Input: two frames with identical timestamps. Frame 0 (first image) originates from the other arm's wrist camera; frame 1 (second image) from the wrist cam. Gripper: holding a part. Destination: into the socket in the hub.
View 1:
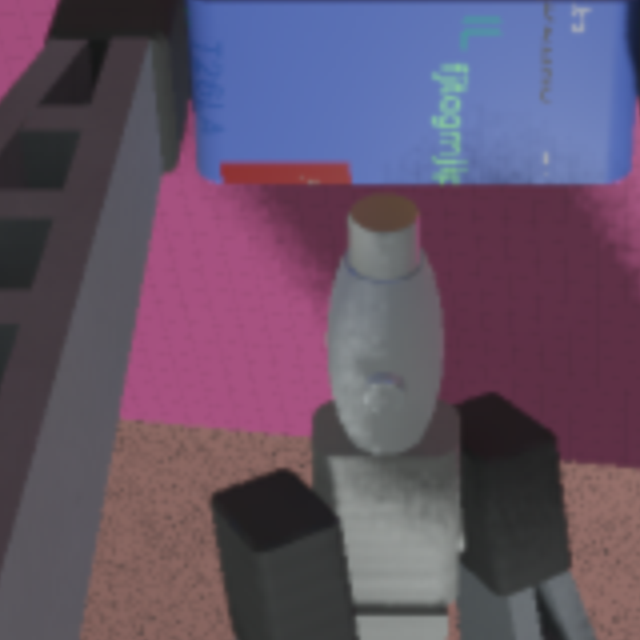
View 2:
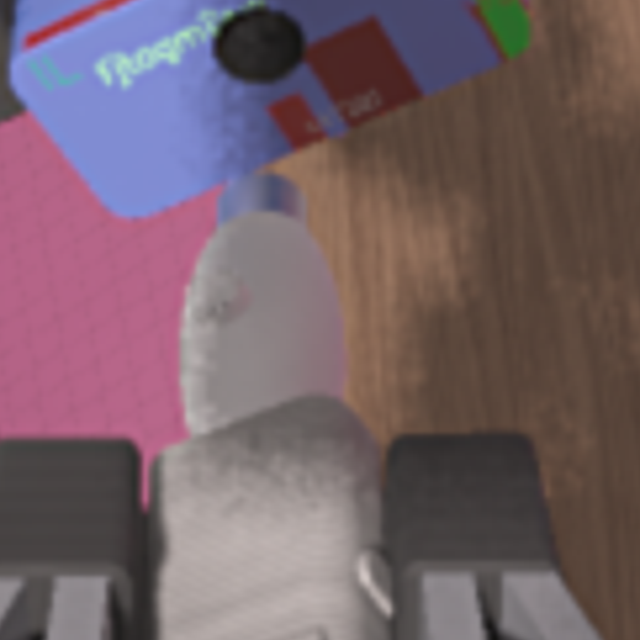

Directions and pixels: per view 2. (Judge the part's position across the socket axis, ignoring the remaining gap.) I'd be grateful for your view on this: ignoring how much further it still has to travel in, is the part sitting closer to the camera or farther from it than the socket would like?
farther
